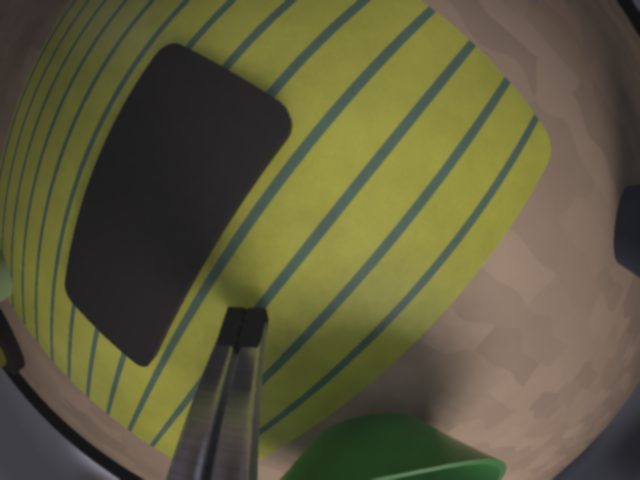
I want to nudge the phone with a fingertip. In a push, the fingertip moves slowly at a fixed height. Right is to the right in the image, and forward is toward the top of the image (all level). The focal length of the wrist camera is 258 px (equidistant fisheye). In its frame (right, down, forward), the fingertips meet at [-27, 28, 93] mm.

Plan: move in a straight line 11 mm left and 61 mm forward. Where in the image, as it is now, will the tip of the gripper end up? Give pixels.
[209, 148]

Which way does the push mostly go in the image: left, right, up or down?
up

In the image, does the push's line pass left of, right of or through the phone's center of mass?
Right of it

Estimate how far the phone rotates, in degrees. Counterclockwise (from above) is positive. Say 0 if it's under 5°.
20

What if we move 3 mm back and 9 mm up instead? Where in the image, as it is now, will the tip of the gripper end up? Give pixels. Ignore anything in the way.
[243, 331]
